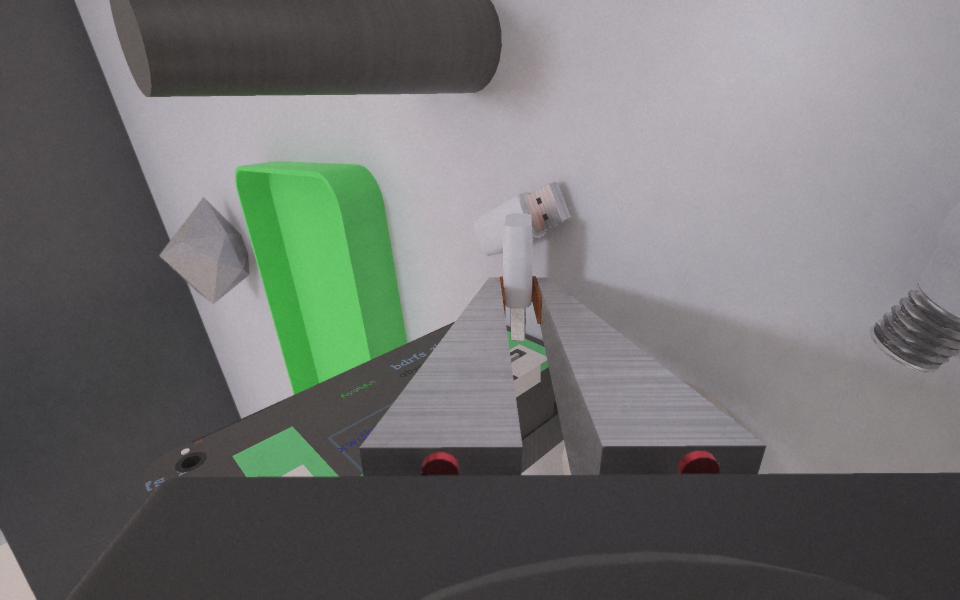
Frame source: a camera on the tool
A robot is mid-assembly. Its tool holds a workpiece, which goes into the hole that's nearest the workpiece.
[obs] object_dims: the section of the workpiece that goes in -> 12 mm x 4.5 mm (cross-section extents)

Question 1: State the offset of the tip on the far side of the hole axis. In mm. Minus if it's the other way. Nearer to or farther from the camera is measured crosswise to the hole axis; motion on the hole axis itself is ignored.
-3
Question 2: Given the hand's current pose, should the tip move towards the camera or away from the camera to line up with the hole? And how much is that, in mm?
3 mm away
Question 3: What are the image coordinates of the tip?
(518, 331)
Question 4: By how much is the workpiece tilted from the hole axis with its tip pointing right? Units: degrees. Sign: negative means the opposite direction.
-1
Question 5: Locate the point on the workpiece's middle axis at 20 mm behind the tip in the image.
(518, 275)
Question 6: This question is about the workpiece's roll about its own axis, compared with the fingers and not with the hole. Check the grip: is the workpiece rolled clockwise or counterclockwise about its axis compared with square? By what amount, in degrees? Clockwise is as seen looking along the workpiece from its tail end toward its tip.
7 degrees clockwise
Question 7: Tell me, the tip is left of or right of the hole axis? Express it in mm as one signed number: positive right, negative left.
3
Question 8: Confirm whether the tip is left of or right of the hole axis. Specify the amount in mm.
3 mm right
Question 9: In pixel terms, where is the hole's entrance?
(510, 357)
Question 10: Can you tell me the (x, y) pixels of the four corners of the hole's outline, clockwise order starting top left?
(492, 362), (517, 348), (527, 353), (502, 367)
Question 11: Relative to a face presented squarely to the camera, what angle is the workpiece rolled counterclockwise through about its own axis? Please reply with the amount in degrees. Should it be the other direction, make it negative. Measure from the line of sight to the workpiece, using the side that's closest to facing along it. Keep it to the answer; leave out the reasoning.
-3
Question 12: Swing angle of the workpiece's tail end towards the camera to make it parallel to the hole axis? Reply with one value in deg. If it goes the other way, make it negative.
-2
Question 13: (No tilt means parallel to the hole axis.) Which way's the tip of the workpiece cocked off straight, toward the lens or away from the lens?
Away
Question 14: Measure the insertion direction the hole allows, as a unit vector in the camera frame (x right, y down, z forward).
[0.05, 0.91, 0.42]
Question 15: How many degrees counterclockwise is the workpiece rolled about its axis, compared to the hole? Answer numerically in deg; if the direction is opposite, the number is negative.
40
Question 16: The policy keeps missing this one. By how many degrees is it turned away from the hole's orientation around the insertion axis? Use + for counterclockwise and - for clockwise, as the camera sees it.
40°
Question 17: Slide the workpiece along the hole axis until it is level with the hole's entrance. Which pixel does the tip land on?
(519, 361)
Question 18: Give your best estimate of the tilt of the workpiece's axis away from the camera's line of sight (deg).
60
